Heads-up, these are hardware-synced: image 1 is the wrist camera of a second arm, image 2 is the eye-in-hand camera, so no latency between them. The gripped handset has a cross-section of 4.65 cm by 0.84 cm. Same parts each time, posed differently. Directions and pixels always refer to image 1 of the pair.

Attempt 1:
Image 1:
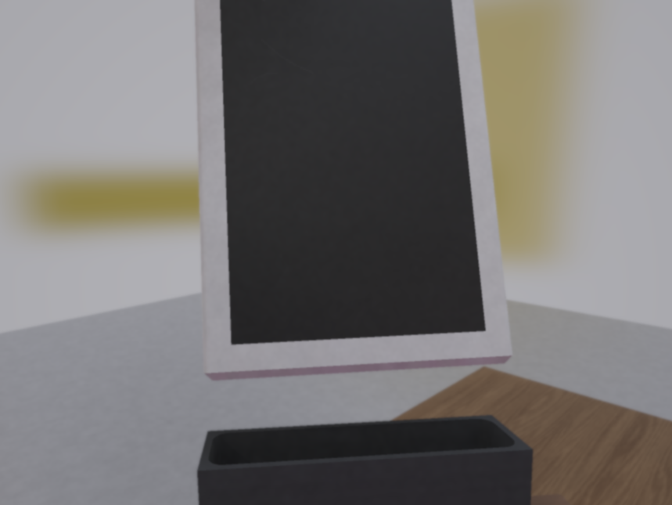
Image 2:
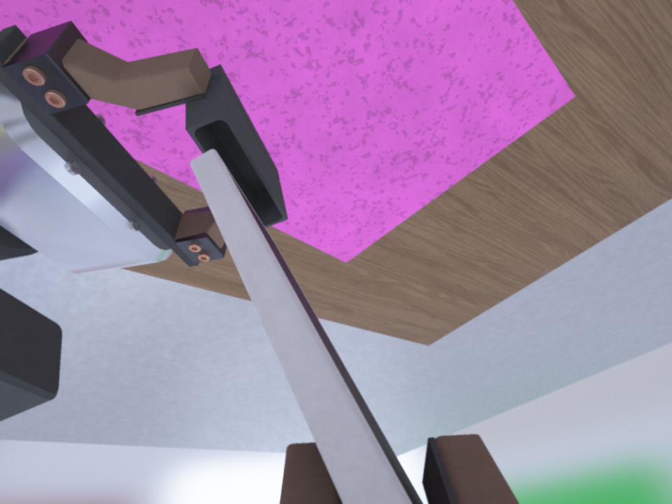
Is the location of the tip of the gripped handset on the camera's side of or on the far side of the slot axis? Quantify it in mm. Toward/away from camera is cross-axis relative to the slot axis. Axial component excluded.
Camera's side, 3 mm
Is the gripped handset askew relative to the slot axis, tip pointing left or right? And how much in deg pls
Right, 4°
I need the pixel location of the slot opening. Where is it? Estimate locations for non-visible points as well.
(361, 439)
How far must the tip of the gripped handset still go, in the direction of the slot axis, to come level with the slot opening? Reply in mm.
13 mm

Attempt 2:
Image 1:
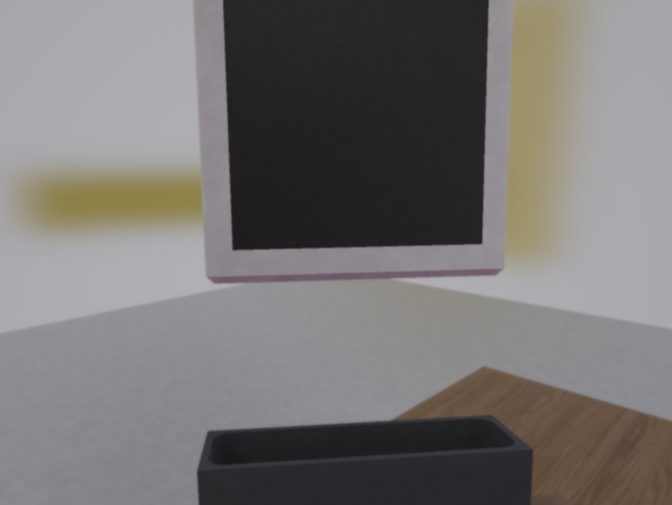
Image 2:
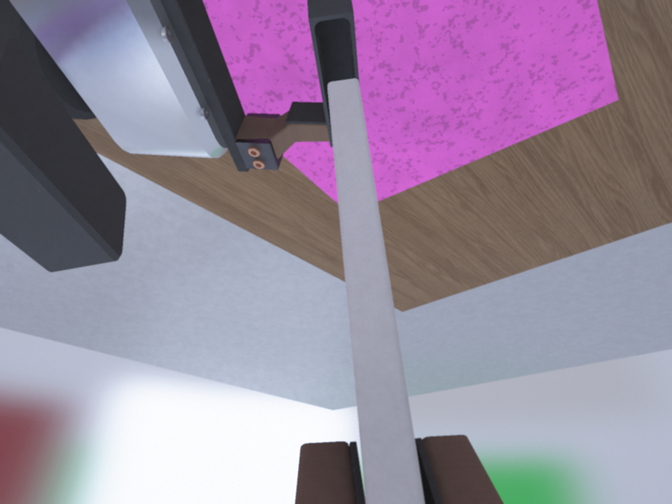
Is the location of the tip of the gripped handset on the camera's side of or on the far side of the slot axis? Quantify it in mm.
Far side, 1 mm
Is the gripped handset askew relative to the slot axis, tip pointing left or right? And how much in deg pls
0°
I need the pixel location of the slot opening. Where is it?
(361, 439)
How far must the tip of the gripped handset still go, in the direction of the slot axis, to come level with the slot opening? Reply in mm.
27 mm

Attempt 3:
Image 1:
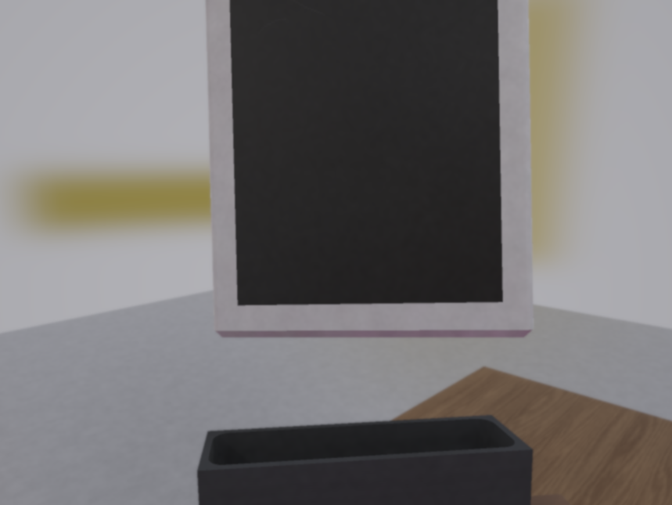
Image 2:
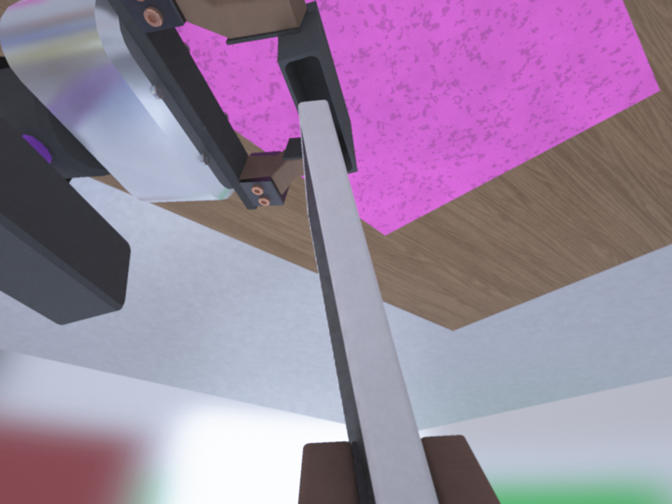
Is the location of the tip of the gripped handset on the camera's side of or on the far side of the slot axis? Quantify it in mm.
Camera's side, 3 mm
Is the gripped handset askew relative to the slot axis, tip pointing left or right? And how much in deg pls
Right, 1°
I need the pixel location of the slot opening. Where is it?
(361, 439)
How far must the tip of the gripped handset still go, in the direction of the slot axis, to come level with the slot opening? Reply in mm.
18 mm

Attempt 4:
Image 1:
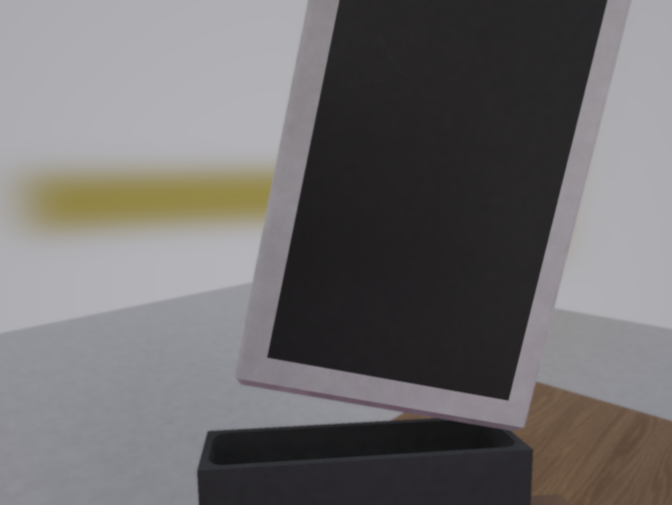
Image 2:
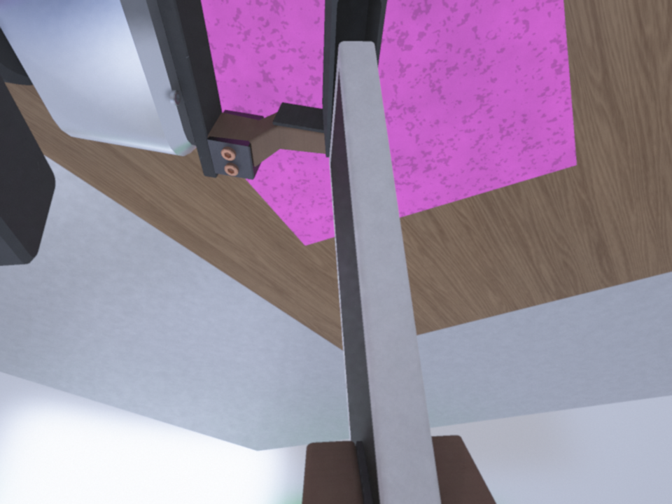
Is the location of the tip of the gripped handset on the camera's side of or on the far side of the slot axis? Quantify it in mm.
Camera's side, 1 mm
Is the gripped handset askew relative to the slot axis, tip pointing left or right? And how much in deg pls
Left, 12°
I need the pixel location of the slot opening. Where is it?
(361, 439)
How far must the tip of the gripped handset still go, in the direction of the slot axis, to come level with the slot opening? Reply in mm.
7 mm
